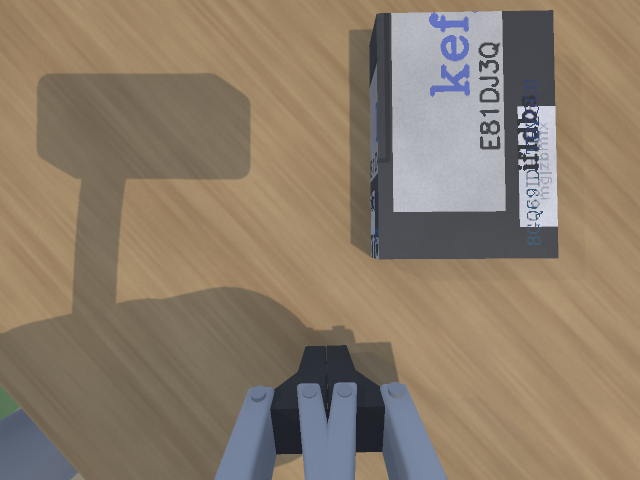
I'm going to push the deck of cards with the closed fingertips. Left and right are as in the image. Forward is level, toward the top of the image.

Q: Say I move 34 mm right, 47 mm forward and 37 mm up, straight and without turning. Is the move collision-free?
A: Yes.

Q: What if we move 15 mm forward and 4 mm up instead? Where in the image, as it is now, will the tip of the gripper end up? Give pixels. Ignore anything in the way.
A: [326, 329]
